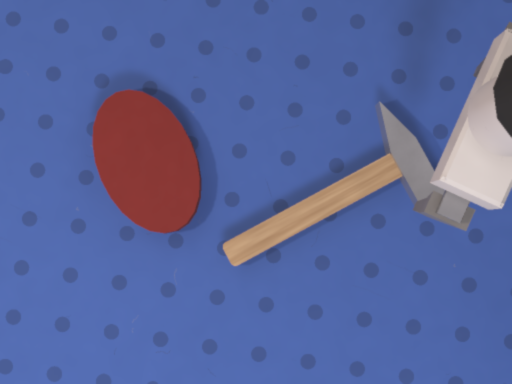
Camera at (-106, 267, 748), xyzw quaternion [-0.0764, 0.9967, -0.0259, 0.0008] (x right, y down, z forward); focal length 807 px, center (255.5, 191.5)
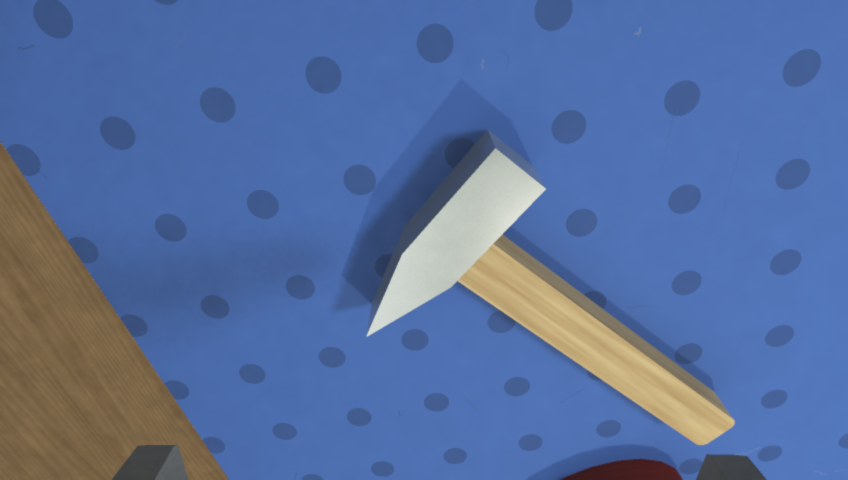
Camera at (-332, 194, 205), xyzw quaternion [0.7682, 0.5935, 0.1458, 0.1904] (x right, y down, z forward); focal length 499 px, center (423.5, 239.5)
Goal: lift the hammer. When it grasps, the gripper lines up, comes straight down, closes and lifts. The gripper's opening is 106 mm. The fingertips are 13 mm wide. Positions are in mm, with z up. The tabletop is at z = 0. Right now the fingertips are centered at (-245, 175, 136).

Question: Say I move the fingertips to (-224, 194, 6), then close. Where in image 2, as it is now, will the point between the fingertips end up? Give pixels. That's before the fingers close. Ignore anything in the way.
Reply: (486, 238)

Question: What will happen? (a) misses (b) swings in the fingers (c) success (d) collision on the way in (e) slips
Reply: c

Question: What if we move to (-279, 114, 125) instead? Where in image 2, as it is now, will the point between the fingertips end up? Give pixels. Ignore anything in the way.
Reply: (119, 363)

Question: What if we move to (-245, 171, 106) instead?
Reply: (424, 368)

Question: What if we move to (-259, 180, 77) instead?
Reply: (440, 257)

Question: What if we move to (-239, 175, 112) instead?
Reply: (444, 399)

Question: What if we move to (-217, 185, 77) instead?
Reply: (488, 362)
